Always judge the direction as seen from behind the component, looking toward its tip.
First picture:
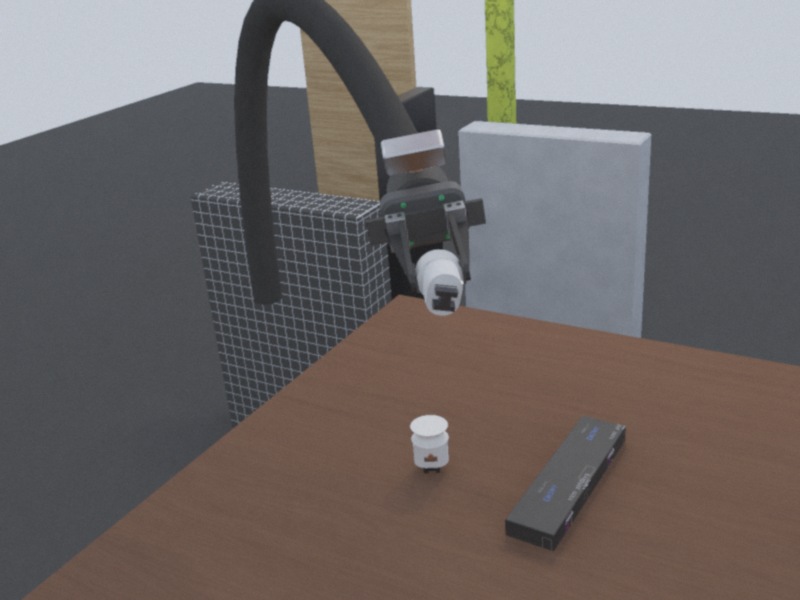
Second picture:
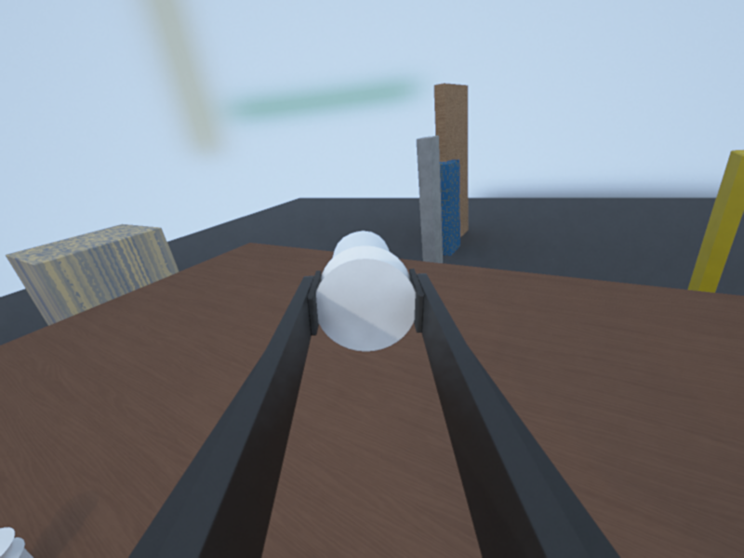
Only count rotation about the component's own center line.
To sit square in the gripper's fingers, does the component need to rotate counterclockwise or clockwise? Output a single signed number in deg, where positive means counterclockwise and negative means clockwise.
-18
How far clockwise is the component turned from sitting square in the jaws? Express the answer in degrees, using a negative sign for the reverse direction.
-18
